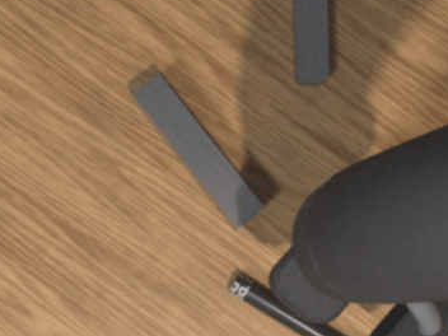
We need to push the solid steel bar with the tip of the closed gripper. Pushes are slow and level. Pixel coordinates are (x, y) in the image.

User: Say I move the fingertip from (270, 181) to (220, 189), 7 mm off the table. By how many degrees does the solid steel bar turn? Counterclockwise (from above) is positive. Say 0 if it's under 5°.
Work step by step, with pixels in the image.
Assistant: In the image, it goes mostly left.
The center of mass is at (197, 153).
The push's line passes below the center of mass.
Pushing left, below the center of mass, turns it clockwise.
Answer: -22
